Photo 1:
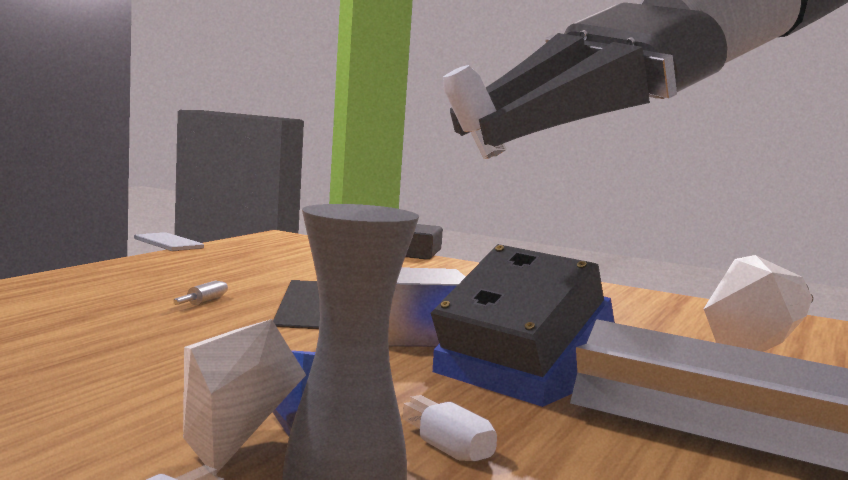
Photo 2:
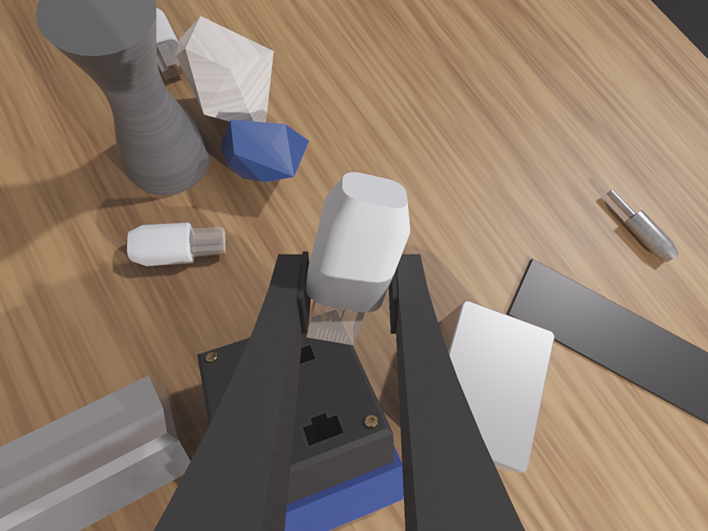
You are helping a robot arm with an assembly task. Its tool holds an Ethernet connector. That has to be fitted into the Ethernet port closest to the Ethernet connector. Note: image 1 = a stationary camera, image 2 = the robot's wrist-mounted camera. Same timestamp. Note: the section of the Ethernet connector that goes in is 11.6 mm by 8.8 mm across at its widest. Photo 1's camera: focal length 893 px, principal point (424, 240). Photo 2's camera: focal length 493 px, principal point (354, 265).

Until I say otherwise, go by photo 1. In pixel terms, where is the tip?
(495, 153)
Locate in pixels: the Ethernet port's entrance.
(522, 258)
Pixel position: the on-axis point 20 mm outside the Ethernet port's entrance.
(515, 224)
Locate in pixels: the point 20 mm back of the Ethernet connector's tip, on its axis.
(476, 114)
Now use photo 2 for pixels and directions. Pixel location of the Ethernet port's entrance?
(323, 430)
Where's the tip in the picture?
(330, 331)
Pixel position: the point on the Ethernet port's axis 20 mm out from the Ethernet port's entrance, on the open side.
(315, 397)
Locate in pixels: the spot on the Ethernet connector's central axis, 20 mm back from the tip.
(349, 272)
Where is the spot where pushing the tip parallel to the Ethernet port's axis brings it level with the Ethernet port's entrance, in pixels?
(348, 437)
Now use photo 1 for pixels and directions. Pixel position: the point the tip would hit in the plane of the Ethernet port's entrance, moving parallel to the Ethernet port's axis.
(516, 250)
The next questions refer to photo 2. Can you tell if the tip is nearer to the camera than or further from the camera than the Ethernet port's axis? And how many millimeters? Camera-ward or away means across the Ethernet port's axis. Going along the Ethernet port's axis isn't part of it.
4.4 mm nearer
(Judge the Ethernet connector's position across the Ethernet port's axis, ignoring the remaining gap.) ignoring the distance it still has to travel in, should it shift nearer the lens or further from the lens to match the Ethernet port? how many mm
further from the lens, 4.4 mm
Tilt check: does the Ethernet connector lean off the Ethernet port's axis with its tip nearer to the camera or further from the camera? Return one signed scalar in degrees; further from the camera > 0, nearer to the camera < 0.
0
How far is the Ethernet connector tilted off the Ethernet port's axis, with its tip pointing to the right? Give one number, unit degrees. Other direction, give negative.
-18
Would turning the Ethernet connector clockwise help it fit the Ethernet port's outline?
No.
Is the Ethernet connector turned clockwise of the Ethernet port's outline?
Yes.
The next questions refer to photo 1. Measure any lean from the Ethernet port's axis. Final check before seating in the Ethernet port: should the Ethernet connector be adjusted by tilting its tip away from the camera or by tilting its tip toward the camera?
It should be adjusted by tilting its tip 13° away from the camera.
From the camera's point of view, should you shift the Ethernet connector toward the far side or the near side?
The near side
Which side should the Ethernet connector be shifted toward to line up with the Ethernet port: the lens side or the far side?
the lens side
